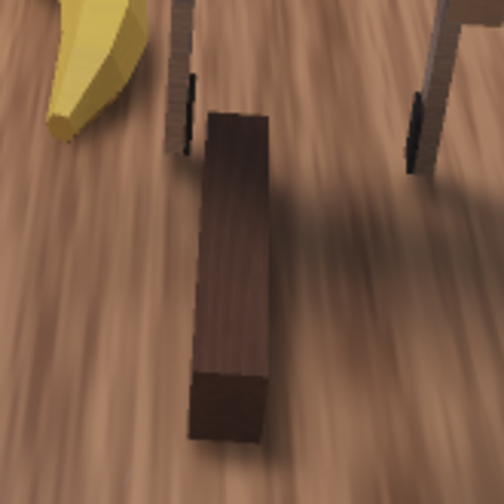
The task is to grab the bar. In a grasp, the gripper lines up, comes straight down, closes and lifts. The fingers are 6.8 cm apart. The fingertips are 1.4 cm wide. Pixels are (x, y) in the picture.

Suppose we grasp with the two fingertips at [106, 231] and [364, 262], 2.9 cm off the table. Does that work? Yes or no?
No
